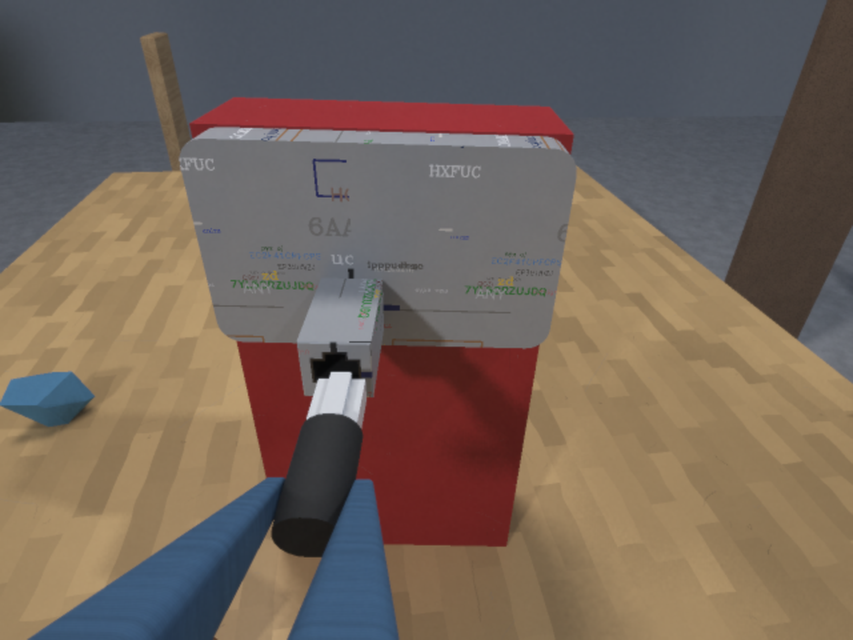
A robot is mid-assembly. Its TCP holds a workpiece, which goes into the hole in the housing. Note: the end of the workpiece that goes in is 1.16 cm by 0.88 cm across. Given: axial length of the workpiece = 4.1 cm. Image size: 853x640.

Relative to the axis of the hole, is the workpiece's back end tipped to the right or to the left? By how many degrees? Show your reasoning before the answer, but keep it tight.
Tip at (343, 388)
30 mm back along its center line: (319, 487)
If it were straight, that would be at (320, 484)
The difference has a component of 0.6 px to the left
At about 4.94 px/mm, that's 0.6 / 4.94 = 0.1 mm
Its back end leans asin(0.1 / 30) = 0° that way
So: 0°
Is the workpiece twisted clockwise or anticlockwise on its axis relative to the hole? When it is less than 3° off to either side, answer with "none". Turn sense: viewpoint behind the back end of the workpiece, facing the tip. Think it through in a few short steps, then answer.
Across its tip, its midline runs from (320, 387) to (366, 388)
Matched to the hole, that would run from (320, 387) to (366, 388)
So it's rolled about 0°
So: none
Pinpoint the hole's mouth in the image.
(336, 371)
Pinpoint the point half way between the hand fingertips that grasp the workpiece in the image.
(320, 487)
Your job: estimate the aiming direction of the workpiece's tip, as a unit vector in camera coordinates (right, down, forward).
[0.01, -0.56, 0.83]
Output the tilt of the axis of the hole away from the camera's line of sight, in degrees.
40°
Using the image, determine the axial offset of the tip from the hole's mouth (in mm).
7.5 mm
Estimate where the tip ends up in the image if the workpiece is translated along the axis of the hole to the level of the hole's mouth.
(347, 369)
